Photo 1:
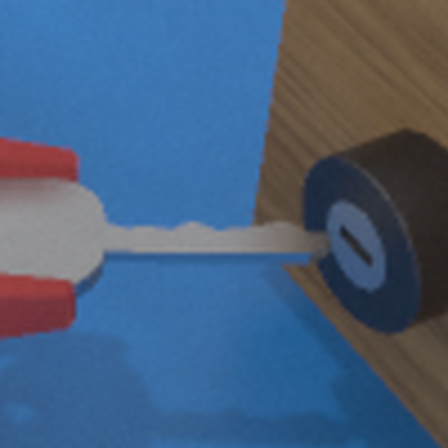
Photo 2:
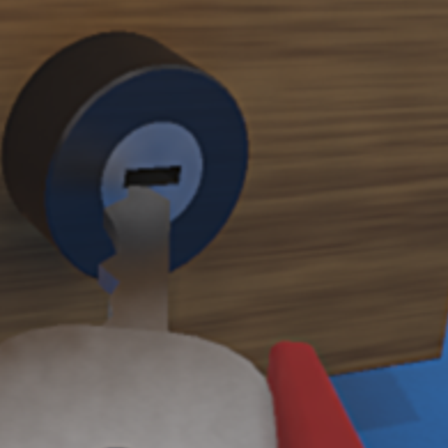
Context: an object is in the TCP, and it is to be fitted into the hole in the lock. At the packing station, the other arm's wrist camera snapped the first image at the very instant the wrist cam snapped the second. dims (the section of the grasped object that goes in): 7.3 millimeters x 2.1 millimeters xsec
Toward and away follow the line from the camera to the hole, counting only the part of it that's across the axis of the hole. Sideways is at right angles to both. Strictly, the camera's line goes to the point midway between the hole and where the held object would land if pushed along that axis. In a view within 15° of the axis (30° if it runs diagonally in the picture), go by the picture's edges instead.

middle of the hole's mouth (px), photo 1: x=356, y=246
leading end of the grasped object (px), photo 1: x=329, y=242
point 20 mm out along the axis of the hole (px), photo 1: x=236, y=291
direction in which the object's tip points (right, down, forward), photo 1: [0.99, 0.00, -0.14]
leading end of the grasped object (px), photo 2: x=137, y=195
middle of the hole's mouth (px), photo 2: x=152, y=176
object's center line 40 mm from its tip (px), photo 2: x=123, y=393
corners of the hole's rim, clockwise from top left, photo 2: x=125, y=169, x=181, y=164, x=179, y=184, x=122, y=188
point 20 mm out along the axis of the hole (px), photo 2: x=246, y=252
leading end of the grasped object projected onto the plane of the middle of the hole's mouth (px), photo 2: x=128, y=187
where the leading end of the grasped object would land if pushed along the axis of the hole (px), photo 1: x=342, y=237
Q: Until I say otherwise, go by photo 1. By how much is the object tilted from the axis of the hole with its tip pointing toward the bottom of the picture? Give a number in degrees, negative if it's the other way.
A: 22
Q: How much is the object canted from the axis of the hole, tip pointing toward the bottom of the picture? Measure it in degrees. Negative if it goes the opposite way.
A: 22
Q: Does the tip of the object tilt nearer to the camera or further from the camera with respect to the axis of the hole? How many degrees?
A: nearer, 21°
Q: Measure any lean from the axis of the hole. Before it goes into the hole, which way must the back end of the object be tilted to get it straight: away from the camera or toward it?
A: The back end must be tilted 21° toward the camera.
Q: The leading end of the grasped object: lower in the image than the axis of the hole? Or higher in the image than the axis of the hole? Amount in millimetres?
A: higher, 1.8 mm
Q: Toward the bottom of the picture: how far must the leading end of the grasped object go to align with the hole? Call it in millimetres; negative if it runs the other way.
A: 1.8
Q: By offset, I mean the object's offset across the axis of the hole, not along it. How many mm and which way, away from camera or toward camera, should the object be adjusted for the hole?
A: 2.7 mm toward the camera.
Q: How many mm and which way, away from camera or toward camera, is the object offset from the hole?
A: 2.7 mm away from the camera.
